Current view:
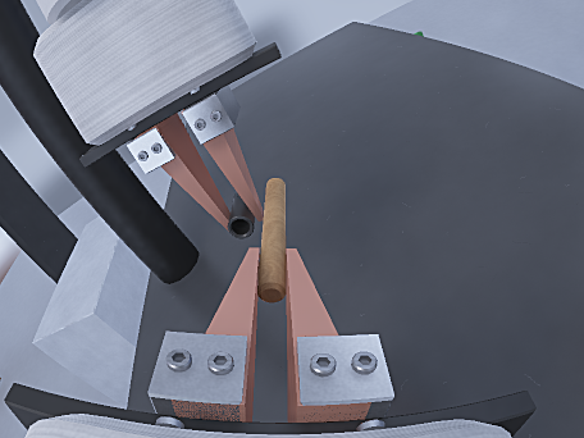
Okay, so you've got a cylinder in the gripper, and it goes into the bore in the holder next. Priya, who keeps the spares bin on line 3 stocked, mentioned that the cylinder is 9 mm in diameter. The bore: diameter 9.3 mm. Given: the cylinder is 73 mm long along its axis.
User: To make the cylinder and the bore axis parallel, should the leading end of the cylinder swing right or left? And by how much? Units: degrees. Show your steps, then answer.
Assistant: Leading end at (275, 184)
50 mm back along its center line: (273, 250)
If it were straight, that would be at (276, 244)
The difference has a component of 2.1 px left
At about 2.82 px/mm, that's 2.1 / 2.82 = 0.7 mm
Its tail end leans asin(0.7 / 50) = 1° that way, so its leading end points right
=> 1° left

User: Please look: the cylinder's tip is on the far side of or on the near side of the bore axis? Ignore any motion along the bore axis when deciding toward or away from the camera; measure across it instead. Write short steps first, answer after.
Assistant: Leading end at (275, 184), bore at (240, 228)
Gap along the axis ≈ 0.3 mm
Pushed straight in, it lands at (275, 184)
Its miss has a component of 46.3 px to the near side
Scale that way ≈ 1.81 px/mm
Offset = 46.3 / 1.81 = 25.6 mm
=> near side

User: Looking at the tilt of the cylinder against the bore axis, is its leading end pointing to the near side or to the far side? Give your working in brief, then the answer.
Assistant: Leading end at (275, 184)
50 mm back along its center line: (273, 250)
If it were straight, that would be at (276, 244)
The difference has a component of 6.9 px to the far side
At about 2.33 px/mm, that's 6.9 / 2.33 = 3.0 mm
Its tail end leans asin(3.0 / 50) = 3° that way, so its leading end points to the near side
=> near side

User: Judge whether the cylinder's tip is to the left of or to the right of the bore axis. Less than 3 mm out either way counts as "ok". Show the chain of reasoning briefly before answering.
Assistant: Leading end at (275, 184), bore at (240, 228)
Gap along the axis ≈ 0.3 mm
Pushed straight in, it lands at (275, 184)
Its miss has a component of 31.4 px right
Scale that way ≈ 2.06 px/mm
Offset = 31.4 / 2.06 = 15.2 mm
=> right

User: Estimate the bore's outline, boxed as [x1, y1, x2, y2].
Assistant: [231, 220, 249, 235]

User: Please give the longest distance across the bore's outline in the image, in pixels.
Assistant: 18

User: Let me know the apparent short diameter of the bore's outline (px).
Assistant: 15

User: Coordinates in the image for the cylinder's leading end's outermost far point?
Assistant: (275, 190)

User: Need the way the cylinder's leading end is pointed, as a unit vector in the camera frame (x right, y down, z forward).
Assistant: [0.04, -0.46, 0.88]

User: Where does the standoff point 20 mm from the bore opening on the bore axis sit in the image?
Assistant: (237, 250)

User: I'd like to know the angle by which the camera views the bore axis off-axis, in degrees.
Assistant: 32
